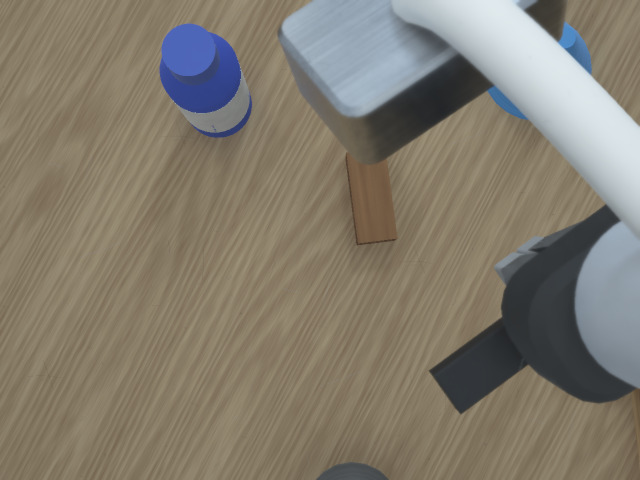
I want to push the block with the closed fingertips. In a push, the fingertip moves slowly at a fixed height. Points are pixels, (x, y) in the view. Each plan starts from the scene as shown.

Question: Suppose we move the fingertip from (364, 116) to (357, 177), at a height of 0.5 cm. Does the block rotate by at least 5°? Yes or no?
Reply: Yes

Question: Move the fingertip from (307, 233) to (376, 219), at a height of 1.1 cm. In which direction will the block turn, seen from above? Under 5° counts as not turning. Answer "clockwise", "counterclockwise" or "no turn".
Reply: counterclockwise
